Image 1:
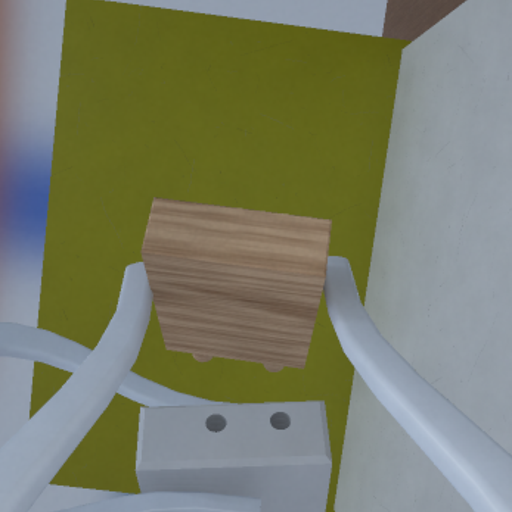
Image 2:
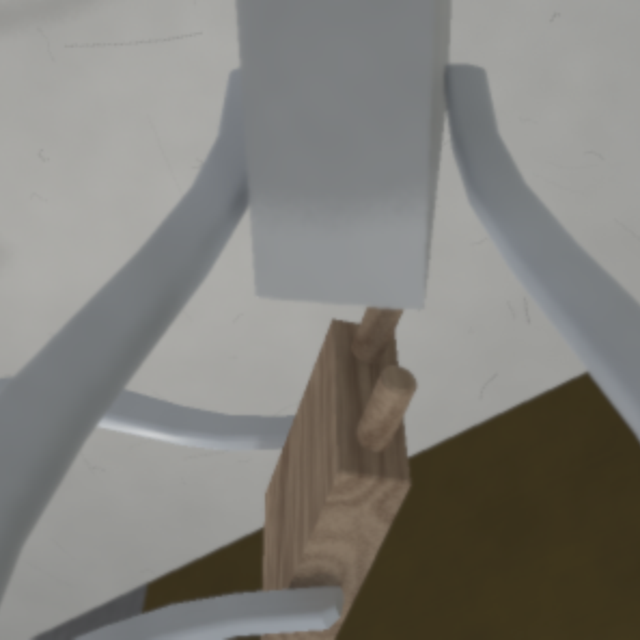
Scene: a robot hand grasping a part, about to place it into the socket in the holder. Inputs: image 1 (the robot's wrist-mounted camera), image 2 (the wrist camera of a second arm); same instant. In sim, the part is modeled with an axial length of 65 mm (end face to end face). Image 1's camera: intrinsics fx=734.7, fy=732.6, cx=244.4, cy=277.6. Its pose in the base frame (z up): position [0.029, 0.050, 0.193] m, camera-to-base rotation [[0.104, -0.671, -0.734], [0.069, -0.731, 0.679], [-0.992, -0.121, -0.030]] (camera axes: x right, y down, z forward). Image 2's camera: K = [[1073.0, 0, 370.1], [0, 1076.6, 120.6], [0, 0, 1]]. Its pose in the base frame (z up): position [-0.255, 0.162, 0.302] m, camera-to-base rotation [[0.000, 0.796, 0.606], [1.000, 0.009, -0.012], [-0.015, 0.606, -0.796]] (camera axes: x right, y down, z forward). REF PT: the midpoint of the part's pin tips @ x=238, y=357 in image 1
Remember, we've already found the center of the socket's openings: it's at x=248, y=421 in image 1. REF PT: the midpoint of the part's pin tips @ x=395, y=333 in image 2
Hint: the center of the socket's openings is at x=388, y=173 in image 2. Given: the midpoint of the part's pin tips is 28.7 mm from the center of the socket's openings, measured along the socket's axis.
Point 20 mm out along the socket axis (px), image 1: x=247, y=381
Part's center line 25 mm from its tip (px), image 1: x=238, y=320
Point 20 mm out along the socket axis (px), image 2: x=387, y=281
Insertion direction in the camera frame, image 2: [0.00, -0.86, -0.51]
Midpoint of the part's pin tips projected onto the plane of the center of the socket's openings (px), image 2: x=398, y=182
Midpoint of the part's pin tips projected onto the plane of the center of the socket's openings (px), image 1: x=240, y=417
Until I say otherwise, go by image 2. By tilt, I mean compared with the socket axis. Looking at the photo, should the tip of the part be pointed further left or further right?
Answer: It should be pointed further left.
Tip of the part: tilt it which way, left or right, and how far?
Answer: 17° to the left
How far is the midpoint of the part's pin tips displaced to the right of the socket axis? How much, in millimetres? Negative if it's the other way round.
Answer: +1
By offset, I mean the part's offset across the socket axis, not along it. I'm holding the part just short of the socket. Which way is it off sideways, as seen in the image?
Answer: Right.
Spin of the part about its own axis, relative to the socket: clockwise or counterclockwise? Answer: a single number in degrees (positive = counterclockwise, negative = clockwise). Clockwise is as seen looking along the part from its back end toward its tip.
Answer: -10
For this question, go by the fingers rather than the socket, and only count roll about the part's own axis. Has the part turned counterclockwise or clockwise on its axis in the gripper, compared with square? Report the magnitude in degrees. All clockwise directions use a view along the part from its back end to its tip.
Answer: Clockwise, 10 degrees
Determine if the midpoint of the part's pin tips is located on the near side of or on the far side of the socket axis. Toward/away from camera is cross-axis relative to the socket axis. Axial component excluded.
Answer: Near side
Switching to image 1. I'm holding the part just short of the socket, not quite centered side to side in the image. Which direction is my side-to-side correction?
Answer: Rightward.
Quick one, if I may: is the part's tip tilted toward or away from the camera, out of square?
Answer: Away
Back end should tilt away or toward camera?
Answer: away
